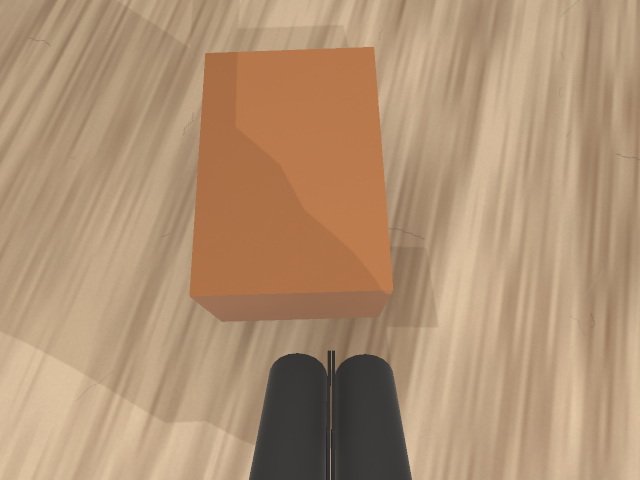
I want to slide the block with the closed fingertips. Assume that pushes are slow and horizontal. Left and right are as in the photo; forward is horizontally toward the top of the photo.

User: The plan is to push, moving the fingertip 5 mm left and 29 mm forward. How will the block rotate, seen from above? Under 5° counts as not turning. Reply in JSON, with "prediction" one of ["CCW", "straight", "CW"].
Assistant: {"prediction": "straight"}

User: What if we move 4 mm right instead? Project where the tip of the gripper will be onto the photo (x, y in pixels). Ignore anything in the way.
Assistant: (346, 391)
